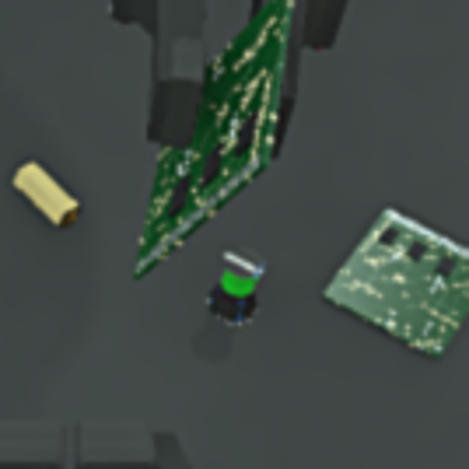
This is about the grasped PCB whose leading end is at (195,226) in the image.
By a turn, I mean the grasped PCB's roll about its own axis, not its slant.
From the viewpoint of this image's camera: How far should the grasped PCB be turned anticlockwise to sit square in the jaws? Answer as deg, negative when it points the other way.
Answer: 25
